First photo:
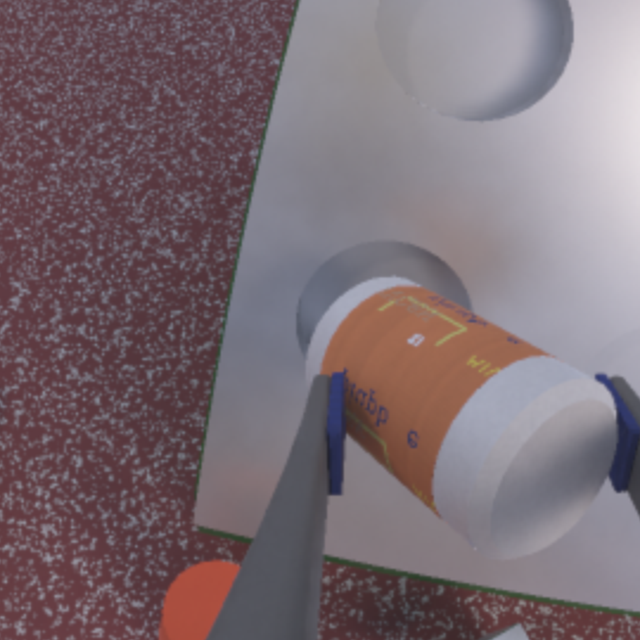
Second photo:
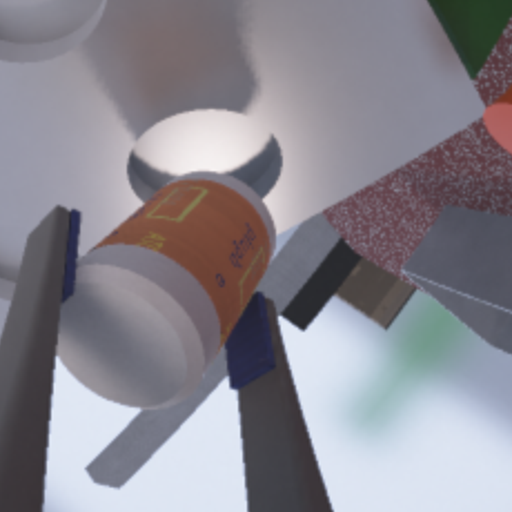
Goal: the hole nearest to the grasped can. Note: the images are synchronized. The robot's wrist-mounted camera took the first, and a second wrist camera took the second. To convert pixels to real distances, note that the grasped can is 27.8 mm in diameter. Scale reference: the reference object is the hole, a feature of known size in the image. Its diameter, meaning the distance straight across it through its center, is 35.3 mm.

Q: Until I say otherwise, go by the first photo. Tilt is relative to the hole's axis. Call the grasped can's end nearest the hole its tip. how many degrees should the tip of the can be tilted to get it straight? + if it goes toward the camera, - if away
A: -2°
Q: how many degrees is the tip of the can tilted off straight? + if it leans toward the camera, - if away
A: +2°
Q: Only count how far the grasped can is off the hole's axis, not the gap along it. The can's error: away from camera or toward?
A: Toward the camera.
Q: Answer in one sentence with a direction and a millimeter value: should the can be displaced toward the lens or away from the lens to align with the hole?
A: It should be displaced 2 mm away from the lens.
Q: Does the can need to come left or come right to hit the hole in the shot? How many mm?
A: Right, 3 mm
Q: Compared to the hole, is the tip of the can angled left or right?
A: Left.
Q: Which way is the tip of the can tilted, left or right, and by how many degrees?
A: Left, 33 degrees
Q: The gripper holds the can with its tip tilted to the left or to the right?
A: The tip is tilted to the left.
